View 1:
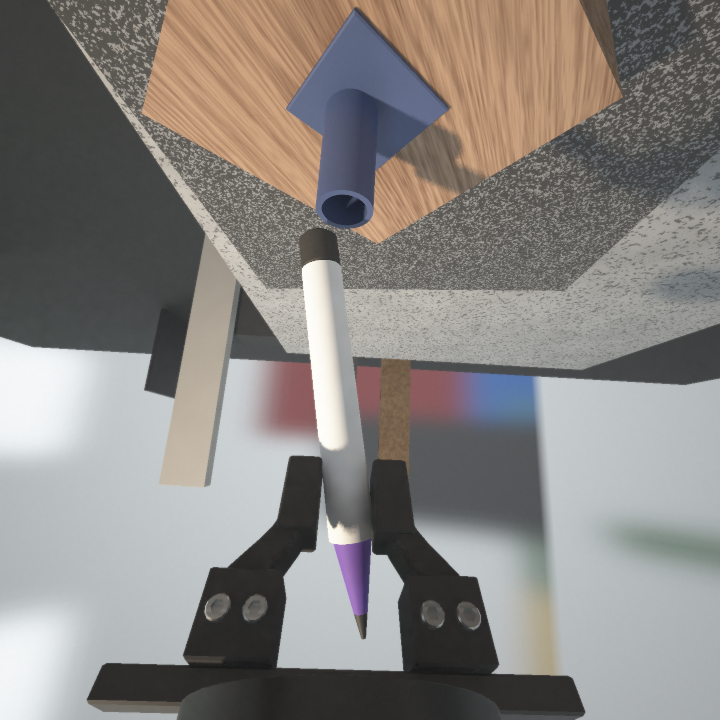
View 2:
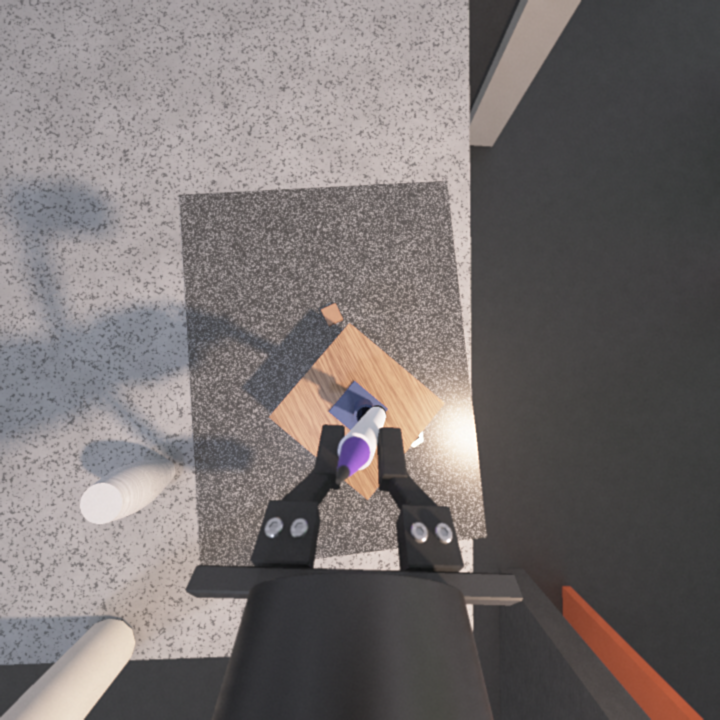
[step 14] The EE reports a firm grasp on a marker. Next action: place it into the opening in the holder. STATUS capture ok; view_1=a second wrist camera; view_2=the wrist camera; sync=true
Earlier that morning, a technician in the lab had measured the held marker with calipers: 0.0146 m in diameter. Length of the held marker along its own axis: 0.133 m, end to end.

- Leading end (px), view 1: (317, 238)
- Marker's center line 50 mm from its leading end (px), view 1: (332, 365)

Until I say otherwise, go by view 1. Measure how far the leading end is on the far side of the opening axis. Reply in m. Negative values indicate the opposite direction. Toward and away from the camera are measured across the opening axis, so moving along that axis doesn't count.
0.0053

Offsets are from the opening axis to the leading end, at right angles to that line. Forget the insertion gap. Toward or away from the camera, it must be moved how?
Toward the camera

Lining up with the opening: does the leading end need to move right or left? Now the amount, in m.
Right, 0.0091 m

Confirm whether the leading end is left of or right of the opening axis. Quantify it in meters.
Left, 0.0091 m
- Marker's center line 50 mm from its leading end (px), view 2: (371, 425)
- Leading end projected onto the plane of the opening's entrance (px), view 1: (319, 216)
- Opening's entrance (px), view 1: (344, 210)
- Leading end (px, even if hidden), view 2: (377, 413)
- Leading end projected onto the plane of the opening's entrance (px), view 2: (376, 411)
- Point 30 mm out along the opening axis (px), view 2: (367, 423)

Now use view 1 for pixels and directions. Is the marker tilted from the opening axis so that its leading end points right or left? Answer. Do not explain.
Left

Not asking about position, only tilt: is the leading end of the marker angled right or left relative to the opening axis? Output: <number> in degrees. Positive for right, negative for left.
-11
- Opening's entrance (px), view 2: (365, 416)

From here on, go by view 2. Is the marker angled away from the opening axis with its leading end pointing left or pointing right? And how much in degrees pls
Right, 10°

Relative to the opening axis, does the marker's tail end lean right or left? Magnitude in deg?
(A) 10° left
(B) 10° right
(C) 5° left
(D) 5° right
A
